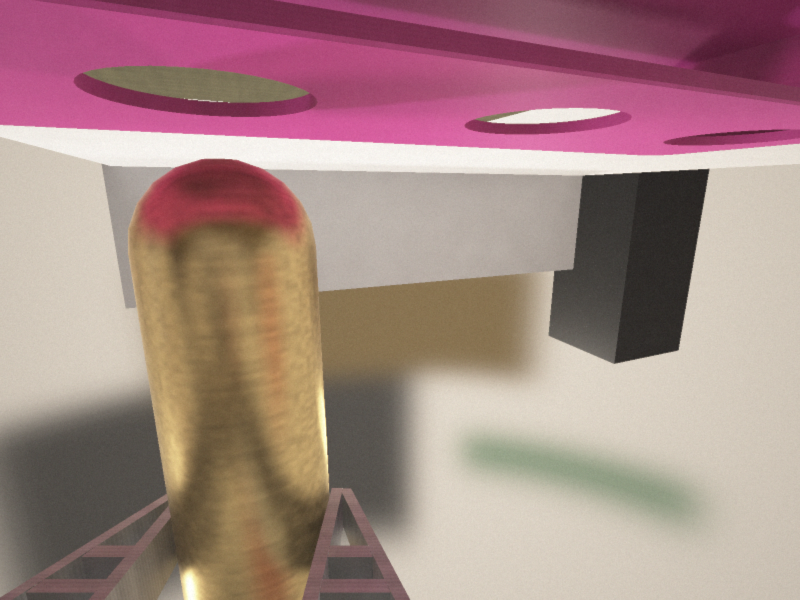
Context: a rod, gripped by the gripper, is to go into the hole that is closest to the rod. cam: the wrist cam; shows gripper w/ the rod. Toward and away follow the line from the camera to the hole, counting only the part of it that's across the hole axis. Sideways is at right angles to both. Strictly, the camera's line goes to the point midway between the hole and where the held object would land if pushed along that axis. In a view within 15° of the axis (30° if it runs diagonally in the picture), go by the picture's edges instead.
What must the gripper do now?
It's lined up and straight, so push it straight in.
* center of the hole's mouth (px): (208, 97)
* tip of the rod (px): (219, 160)
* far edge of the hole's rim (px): (210, 115)
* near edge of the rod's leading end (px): (219, 158)
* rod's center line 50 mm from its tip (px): (250, 455)
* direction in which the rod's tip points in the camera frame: [-0.01, -0.97, -0.24]
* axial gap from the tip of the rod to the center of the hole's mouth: 8.2 mm
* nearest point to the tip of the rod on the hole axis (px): (214, 159)
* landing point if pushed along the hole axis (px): (213, 99)
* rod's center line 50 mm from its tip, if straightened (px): (249, 455)
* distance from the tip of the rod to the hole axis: 1.4 mm
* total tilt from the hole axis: 0°
